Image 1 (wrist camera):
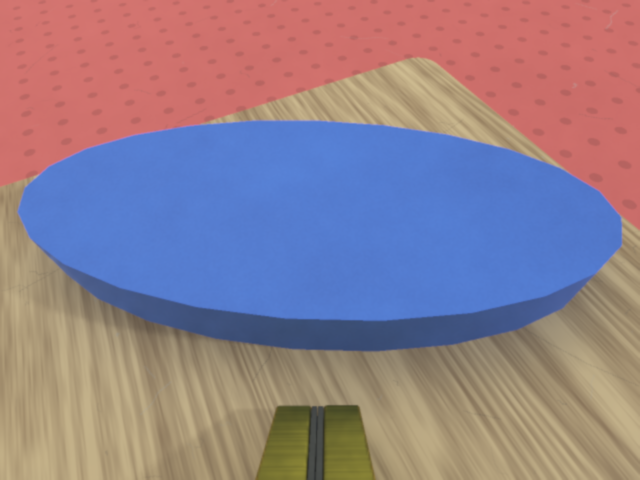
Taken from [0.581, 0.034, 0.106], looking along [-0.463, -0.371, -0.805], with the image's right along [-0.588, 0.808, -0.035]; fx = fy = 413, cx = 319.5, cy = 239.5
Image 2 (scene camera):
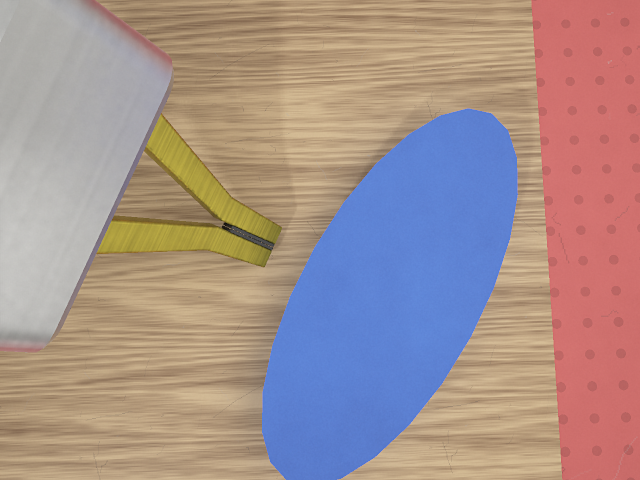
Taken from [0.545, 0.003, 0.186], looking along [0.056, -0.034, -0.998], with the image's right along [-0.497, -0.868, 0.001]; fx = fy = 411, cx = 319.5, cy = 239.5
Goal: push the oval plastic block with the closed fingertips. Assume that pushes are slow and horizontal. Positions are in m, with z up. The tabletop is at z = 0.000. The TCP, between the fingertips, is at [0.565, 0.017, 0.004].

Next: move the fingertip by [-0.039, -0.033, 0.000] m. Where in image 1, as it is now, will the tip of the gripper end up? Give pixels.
[306, 245]

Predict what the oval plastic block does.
It slides along with almost no turn.
